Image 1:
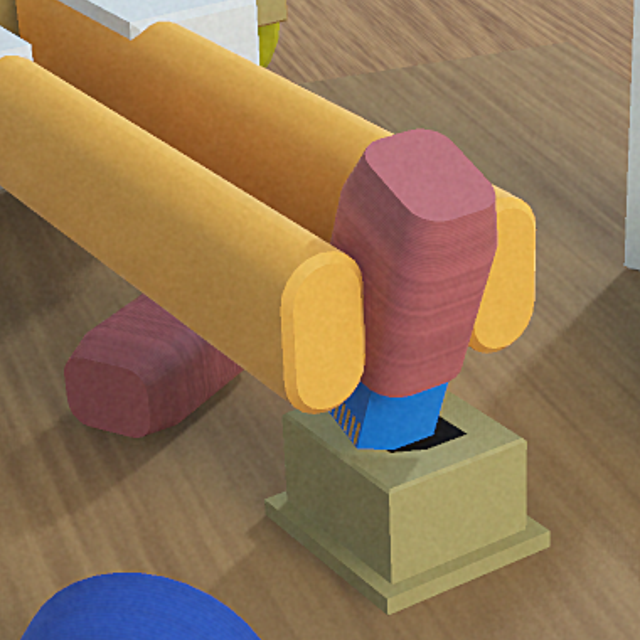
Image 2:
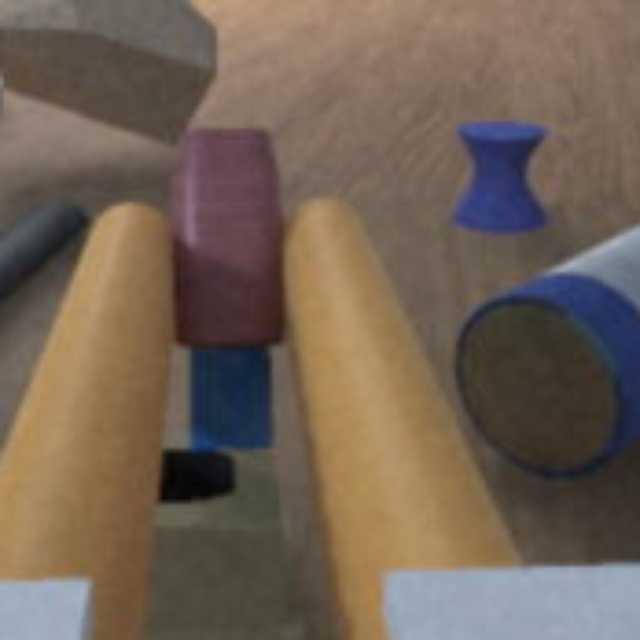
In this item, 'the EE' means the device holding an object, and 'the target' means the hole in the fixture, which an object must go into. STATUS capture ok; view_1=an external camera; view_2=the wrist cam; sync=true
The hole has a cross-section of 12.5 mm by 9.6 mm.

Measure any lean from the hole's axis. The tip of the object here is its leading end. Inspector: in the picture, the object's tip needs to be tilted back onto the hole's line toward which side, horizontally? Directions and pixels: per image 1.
Right
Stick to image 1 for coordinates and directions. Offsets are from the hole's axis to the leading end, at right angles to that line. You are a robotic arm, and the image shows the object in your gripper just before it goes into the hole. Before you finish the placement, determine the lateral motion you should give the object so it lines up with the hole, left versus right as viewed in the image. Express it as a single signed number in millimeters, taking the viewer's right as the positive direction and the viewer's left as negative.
+3.6 mm
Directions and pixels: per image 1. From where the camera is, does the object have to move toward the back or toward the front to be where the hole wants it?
back
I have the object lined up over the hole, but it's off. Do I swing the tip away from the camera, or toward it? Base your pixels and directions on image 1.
Toward the camera.
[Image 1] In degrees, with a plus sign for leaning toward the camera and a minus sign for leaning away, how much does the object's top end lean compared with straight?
+18°
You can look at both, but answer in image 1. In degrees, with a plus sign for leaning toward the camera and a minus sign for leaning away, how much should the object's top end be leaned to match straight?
-18°
